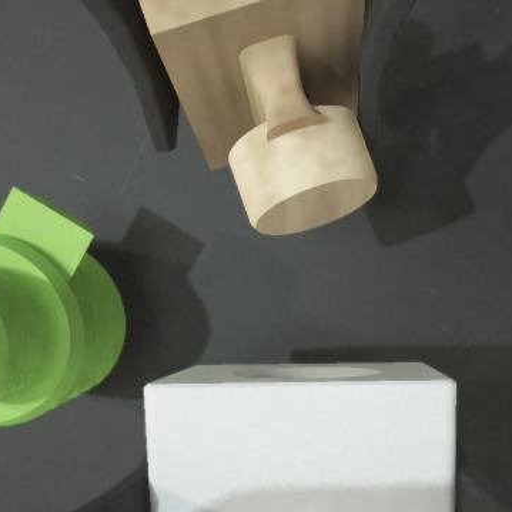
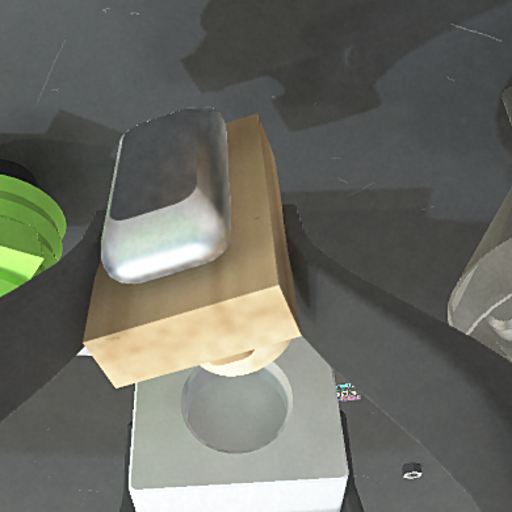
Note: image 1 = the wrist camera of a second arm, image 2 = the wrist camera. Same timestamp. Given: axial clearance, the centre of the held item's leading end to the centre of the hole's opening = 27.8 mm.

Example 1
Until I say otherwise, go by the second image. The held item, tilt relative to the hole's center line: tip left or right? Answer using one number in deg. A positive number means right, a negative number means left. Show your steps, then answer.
Tip at (245, 331)
30 mm back along its center line: (189, 223)
If it were straight, that would be at (243, 234)
The difference has a component of 54.1 px left
At about 5.68 px/mm, that's 54.1 / 5.68 = 9.5 mm
Its tail end leans asin(9.5 / 30) = 18° that way, so its tip points right
Answer: 18
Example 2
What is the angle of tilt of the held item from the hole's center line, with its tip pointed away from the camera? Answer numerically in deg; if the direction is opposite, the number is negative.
-10
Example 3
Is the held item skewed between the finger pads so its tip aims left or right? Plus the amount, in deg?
19 degrees right
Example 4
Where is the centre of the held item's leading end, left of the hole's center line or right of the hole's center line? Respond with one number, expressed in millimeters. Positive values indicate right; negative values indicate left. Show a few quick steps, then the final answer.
Tip at (245, 331), hole at (236, 399)
Gap along the axis ≈ 27.8 mm
Pushed straight in, it lands at (246, 398)
Its miss has a component of 9.7 px right
Scale that way ≈ 4.32 px/mm
Offset = 9.7 / 4.32 = 2.2 mm
Answer: 2.2
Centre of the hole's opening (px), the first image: (307, 372)
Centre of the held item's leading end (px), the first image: (316, 208)
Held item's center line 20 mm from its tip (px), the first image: (277, 97)
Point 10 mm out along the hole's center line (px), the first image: (305, 314)
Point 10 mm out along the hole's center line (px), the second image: (235, 376)
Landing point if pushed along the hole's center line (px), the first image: (319, 372)
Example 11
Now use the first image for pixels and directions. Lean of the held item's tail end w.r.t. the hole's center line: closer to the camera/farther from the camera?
Farther
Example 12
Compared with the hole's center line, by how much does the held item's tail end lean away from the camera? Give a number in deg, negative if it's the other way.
10
